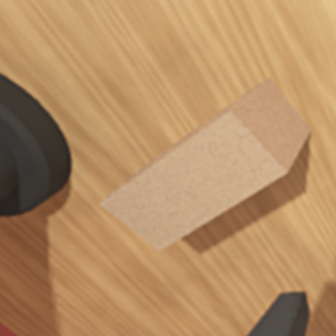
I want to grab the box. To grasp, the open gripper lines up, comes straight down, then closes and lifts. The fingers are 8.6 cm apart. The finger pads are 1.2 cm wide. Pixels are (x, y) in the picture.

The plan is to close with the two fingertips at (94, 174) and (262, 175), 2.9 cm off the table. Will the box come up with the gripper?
No.
